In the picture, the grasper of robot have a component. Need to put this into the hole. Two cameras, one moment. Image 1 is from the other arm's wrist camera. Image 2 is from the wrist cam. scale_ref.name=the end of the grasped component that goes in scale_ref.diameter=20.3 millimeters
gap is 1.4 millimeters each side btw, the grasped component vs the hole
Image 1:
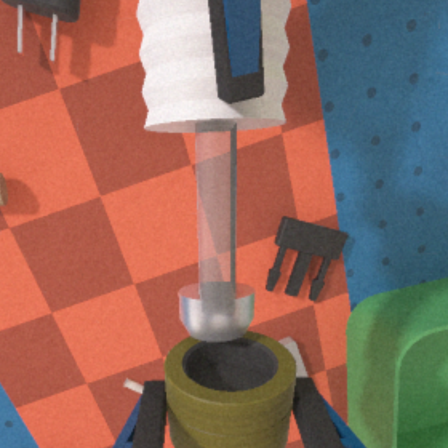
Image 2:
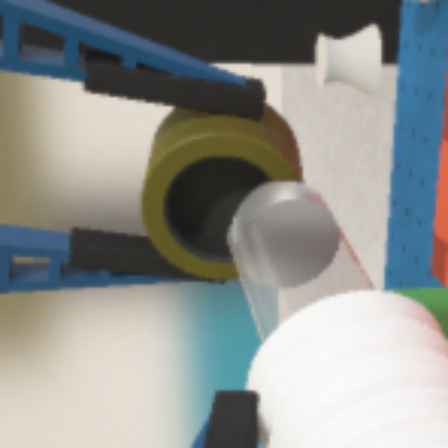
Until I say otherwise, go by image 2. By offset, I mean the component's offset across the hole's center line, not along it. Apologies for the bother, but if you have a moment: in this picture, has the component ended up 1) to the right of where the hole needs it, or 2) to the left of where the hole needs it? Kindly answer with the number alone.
1

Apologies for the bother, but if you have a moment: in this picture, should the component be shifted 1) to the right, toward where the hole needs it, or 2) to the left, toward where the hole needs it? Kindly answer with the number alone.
2

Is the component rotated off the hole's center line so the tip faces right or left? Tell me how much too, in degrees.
left, 11 degrees

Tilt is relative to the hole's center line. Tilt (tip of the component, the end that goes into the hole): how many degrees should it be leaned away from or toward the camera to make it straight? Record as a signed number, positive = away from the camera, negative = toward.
2°
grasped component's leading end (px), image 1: (217, 331)
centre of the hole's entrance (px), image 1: (229, 361)
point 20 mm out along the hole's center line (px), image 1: (231, 291)
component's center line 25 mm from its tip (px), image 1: (215, 239)
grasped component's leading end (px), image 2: (276, 215)
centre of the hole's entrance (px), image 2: (224, 211)
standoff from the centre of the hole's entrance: 3 mm
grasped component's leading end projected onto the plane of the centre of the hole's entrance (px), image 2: (275, 208)
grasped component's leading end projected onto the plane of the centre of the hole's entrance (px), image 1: (217, 340)

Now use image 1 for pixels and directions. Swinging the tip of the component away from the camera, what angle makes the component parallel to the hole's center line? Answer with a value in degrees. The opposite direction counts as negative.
11

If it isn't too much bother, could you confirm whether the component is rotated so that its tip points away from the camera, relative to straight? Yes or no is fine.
No
